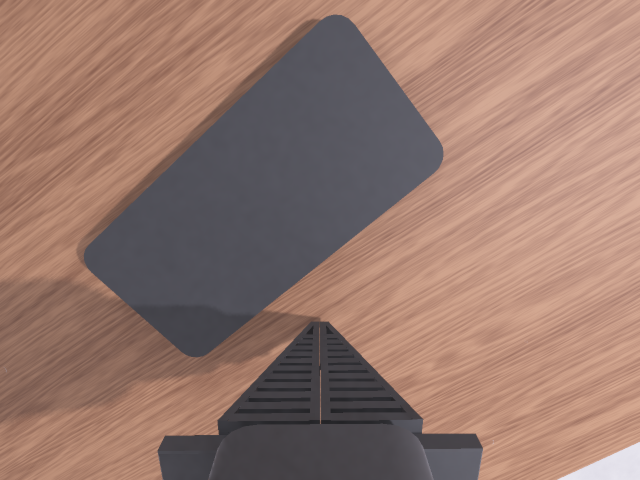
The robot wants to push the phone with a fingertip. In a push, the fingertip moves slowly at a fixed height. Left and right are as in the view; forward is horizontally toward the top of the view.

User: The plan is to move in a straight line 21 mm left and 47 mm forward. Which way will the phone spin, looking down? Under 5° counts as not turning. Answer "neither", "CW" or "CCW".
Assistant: neither

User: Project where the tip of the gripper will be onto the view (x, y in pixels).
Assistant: [271, 232]

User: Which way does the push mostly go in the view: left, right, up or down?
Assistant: up

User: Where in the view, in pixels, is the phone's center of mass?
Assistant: [257, 207]

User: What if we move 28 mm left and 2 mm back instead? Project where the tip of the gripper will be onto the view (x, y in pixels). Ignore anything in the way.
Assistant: [260, 329]

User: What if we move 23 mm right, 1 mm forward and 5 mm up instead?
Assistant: [369, 329]
